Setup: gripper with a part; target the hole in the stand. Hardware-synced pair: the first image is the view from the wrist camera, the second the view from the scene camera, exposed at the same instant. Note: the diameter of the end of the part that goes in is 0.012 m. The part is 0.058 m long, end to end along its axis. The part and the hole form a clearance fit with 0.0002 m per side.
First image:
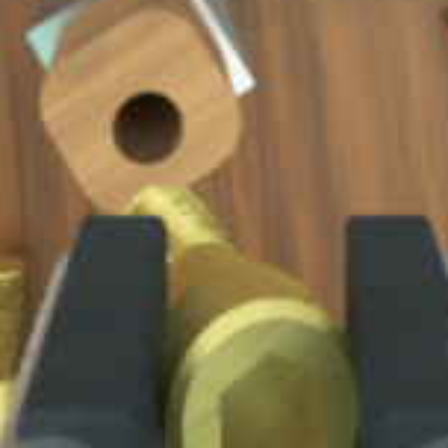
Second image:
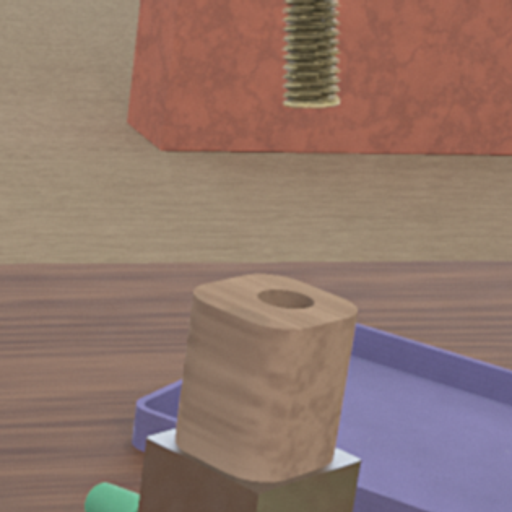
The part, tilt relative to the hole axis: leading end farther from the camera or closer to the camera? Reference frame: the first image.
farther

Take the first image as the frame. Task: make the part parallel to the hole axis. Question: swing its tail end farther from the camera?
yes

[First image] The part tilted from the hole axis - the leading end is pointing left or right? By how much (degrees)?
left, 9°

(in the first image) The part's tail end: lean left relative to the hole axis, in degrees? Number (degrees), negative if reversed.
-9
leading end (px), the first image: (163, 227)
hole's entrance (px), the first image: (147, 128)
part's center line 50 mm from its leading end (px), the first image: (251, 380)
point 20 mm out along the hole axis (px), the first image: (149, 169)
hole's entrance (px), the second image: (285, 299)
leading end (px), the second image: (311, 105)
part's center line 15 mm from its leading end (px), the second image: (311, 31)
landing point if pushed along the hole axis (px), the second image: (283, 296)
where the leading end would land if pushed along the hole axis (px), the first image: (158, 127)

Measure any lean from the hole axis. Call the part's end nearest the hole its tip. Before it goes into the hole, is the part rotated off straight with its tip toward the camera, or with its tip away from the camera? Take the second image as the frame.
It's rotated with its tip toward the camera.

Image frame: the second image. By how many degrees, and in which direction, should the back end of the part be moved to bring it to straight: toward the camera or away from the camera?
6°, toward the camera

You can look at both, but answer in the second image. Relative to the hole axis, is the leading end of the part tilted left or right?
right

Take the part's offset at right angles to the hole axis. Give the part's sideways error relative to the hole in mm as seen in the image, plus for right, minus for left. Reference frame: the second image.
-0.6 mm

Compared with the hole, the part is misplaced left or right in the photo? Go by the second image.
Left
